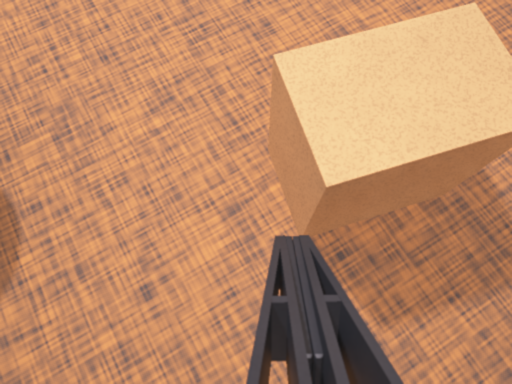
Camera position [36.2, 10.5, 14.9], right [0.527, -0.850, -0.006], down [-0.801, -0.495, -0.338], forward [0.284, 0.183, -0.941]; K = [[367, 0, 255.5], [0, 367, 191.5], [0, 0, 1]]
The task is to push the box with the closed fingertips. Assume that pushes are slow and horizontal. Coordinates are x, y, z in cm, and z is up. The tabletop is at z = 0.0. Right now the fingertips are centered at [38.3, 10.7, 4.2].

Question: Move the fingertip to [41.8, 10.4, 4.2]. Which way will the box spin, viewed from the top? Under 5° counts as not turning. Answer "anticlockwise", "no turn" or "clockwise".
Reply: no turn

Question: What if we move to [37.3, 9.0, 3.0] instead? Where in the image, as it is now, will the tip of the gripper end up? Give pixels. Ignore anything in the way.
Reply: [320, 316]

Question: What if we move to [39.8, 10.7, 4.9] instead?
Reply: [319, 203]

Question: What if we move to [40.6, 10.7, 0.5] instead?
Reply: [312, 220]

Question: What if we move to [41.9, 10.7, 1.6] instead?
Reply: [331, 186]

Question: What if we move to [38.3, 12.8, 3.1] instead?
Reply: [233, 225]

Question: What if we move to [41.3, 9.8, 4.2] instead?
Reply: [366, 186]
